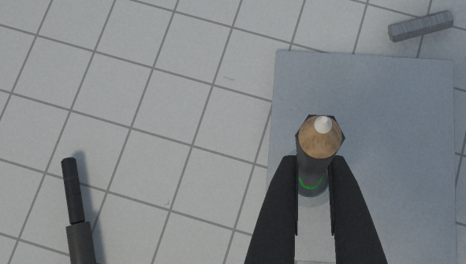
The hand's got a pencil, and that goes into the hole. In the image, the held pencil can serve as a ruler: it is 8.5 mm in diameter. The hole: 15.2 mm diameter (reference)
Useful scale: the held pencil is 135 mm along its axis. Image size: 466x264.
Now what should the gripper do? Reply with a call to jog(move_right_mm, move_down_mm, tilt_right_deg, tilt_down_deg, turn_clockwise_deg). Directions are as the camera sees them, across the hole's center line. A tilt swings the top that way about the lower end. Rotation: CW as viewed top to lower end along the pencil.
jog(0.0, -1.0, 0, 0, 0)
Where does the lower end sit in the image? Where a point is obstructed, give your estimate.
(310, 178)
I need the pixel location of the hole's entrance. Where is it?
(310, 175)
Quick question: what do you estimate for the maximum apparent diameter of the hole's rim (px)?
39 px
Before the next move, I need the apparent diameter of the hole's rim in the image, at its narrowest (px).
39 px
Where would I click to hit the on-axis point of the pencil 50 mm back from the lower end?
(312, 168)
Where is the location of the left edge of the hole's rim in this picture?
(290, 175)
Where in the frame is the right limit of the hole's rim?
(329, 175)
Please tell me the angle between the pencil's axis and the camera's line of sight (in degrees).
3°
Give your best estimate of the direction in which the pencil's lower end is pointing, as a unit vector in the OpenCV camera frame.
[0.00, 0.24, 0.97]
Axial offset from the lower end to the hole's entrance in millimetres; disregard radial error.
Can't tell exactly from nearly end-on: about 0 to 5 mm. A side view would help.
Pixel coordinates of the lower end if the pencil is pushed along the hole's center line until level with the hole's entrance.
(310, 178)
